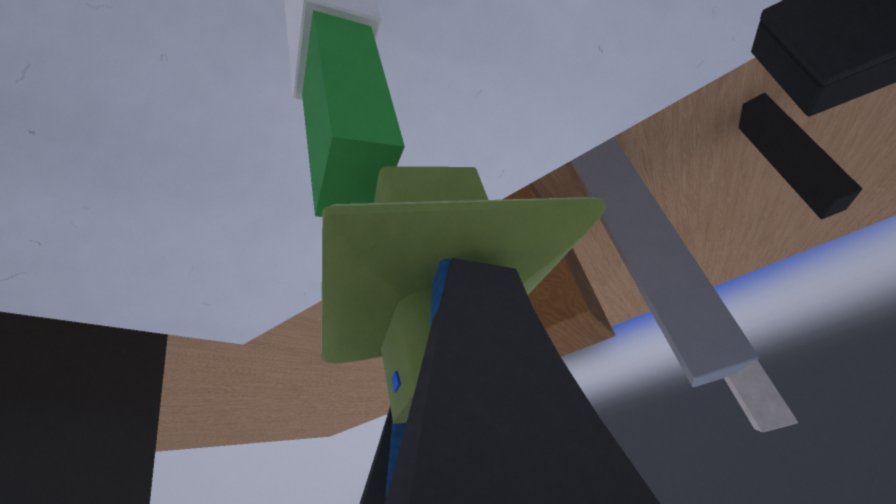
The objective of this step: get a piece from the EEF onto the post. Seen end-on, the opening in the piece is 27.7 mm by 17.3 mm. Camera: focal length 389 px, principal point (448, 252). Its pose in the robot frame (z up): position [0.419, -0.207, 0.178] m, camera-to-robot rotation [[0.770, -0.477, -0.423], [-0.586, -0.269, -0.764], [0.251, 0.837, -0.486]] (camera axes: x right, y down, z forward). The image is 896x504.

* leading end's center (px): (416, 213)
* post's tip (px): (356, 183)
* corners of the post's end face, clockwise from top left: (332, 136), (404, 146), (375, 219), (314, 216)
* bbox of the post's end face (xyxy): [314, 136, 404, 219]
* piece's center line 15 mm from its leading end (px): (430, 268)
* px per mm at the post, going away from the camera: 3.0
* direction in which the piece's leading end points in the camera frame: [-0.25, -0.84, 0.49]
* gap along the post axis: 8.5 mm
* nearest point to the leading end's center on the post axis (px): (362, 212)
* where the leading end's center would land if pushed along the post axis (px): (408, 186)

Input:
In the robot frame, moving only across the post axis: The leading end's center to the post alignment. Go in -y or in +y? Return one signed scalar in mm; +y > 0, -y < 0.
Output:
10.7

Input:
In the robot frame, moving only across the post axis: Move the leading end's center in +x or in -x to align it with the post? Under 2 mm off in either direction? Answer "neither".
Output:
-x

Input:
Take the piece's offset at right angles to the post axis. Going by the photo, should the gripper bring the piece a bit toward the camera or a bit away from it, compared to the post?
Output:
A bit toward the camera, 4.5 mm.

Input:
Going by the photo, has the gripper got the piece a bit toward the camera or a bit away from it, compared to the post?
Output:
A bit away from the camera, 4.5 mm.

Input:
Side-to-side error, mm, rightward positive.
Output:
11.8 mm

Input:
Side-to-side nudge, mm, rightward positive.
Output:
-11.8 mm

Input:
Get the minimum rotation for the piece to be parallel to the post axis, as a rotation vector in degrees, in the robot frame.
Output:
[0, 0, 0]

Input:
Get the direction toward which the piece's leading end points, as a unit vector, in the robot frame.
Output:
[0.00, 0.00, -1.00]

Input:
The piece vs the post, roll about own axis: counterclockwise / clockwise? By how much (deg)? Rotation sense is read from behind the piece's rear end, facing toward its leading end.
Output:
counterclockwise, 8°

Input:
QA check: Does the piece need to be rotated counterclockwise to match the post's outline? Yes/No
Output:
No

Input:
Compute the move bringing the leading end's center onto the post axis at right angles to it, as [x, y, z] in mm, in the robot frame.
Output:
[-6.7, 10.7, 0.0]
